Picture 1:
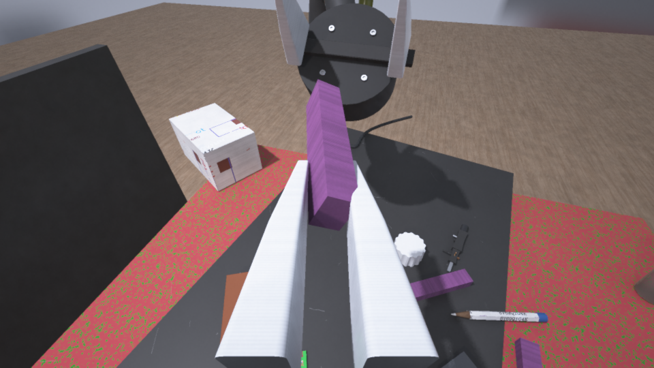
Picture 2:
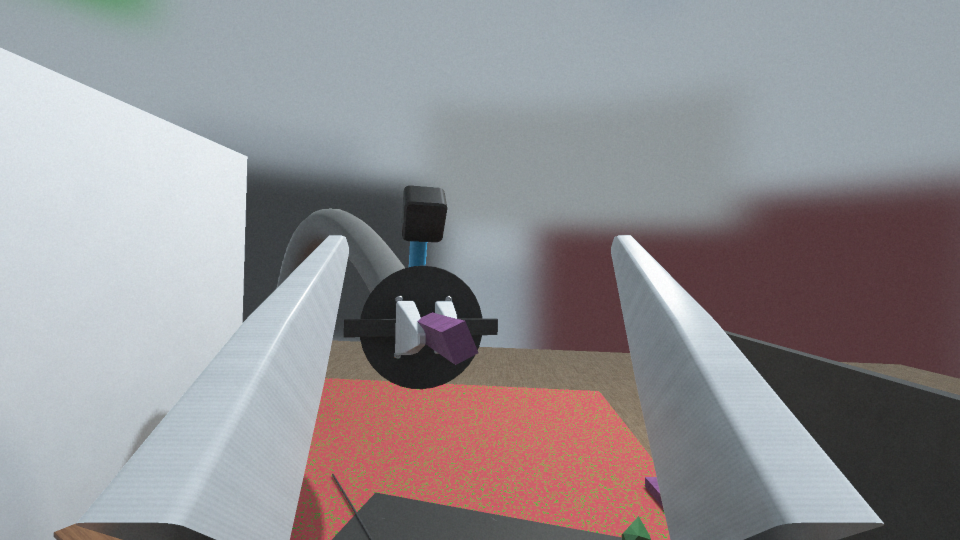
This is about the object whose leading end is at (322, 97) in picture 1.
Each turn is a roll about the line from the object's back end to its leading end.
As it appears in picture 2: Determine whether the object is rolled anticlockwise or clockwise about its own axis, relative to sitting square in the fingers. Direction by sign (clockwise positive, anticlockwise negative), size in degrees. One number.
-24

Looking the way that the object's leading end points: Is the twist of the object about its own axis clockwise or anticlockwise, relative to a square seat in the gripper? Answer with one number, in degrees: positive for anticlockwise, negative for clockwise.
-24

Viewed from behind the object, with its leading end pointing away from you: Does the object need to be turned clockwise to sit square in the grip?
no
